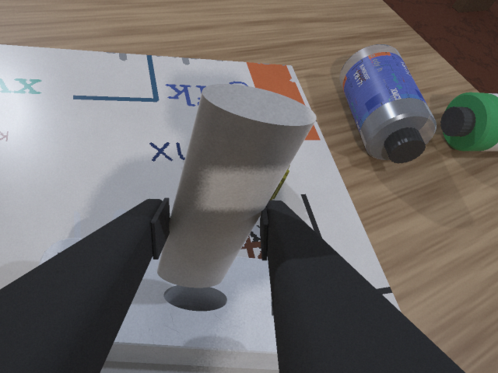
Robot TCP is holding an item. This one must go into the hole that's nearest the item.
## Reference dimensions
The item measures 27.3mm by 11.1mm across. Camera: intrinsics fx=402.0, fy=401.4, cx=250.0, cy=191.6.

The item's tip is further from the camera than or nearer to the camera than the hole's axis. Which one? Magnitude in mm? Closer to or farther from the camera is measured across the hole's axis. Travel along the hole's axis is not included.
0 mm
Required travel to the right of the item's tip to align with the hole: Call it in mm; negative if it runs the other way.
6
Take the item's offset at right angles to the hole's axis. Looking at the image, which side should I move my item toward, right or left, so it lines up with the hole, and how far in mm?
Right, 6 mm
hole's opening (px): (196, 297)
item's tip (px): (190, 274)
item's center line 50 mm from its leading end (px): (217, 209)
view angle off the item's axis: 25°
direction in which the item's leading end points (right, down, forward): [-0.28, 0.57, 0.77]
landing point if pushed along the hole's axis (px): (184, 292)
